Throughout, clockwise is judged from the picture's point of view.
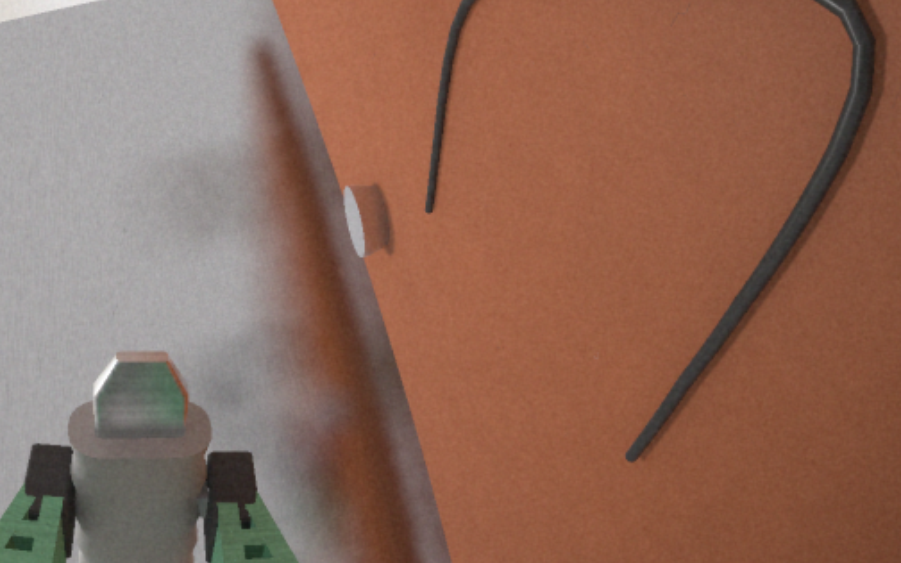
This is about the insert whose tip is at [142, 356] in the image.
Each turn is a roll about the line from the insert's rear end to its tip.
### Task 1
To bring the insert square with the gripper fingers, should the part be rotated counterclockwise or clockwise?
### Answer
Clockwise
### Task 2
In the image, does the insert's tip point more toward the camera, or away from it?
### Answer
Toward
